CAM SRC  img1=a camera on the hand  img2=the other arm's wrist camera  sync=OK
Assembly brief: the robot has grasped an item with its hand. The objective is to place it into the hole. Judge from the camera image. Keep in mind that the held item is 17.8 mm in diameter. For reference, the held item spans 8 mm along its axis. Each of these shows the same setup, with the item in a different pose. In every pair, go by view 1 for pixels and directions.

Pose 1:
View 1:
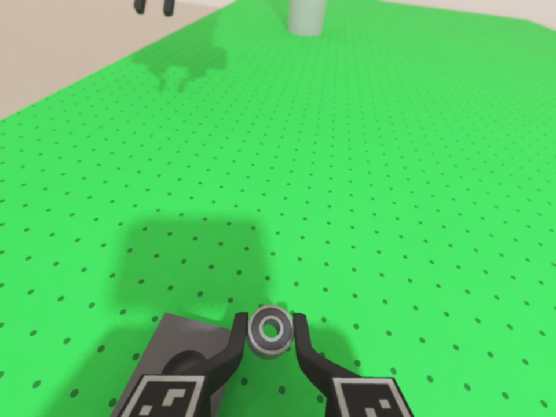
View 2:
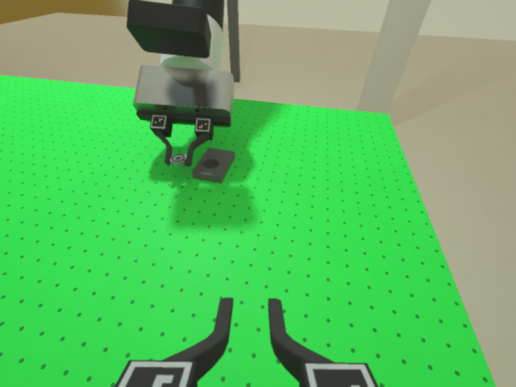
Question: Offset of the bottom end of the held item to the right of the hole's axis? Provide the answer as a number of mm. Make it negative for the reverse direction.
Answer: 30.8

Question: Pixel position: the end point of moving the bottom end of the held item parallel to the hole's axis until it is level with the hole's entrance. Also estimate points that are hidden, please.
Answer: x=267, y=340

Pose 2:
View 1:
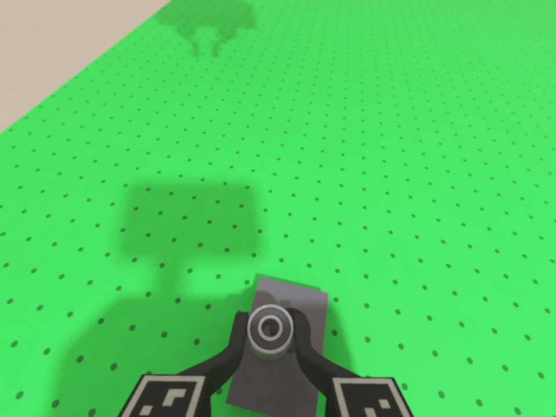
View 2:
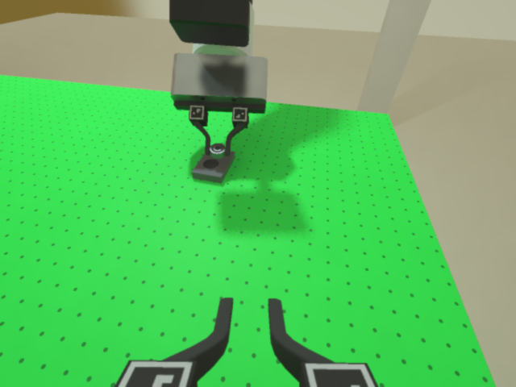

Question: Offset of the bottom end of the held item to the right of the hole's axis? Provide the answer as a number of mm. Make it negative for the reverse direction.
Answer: -9.1

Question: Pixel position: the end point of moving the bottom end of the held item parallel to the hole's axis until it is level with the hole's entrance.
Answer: x=269, y=338

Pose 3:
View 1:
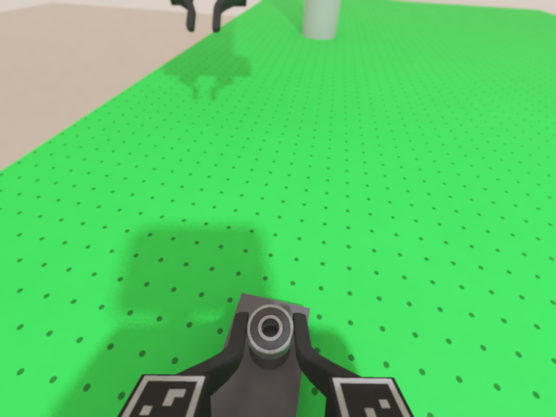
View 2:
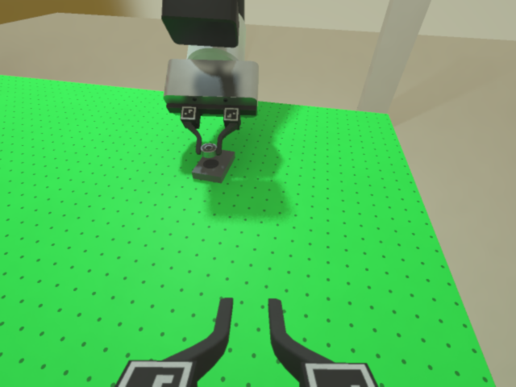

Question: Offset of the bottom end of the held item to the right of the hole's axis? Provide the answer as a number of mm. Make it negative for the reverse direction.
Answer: 0.0

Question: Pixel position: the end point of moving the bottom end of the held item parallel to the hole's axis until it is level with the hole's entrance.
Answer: x=269, y=344
